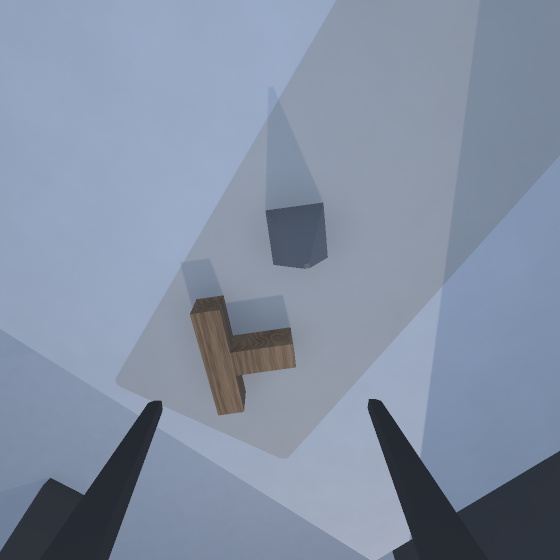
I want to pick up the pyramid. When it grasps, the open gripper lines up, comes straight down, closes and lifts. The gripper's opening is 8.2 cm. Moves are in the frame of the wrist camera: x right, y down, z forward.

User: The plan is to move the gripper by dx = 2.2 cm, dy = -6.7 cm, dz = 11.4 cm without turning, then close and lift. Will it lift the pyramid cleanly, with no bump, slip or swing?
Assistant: Yes

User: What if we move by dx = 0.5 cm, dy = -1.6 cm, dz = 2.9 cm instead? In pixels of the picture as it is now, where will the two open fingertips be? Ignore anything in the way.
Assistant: [193, 349] and [363, 349]

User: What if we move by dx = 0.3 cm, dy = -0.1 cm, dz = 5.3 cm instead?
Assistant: [201, 369] and [349, 368]

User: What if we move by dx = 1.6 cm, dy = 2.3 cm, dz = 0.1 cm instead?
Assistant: [202, 461] and [406, 458]

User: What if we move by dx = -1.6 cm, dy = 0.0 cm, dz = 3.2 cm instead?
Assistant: [152, 380] and [319, 379]

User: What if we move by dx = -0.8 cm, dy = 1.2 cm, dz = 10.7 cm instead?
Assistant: [202, 367] and [318, 366]

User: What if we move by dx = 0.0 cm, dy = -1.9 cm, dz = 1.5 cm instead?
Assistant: [174, 349] and [359, 348]

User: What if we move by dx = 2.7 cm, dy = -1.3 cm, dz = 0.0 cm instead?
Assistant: [230, 371] and [434, 370]

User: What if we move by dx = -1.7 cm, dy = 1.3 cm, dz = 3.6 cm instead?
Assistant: [153, 404] and [317, 403]
